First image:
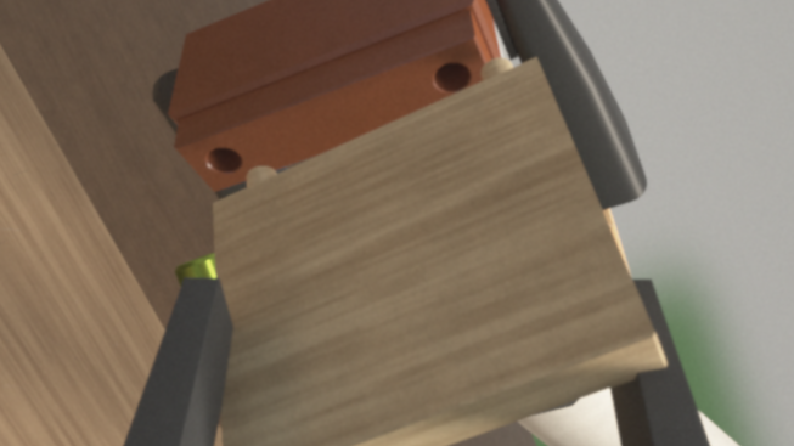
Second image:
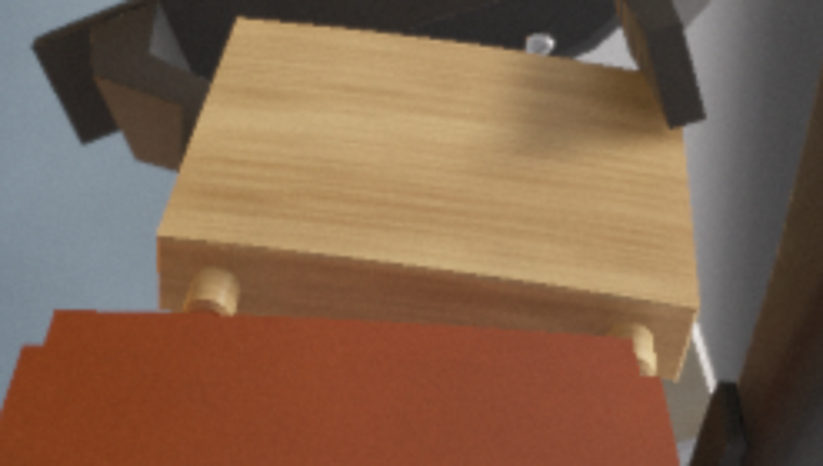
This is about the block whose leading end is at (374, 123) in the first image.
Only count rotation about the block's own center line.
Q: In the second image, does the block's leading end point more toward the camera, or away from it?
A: toward

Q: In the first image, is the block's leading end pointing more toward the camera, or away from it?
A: away

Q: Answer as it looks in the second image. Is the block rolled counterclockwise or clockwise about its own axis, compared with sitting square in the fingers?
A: clockwise
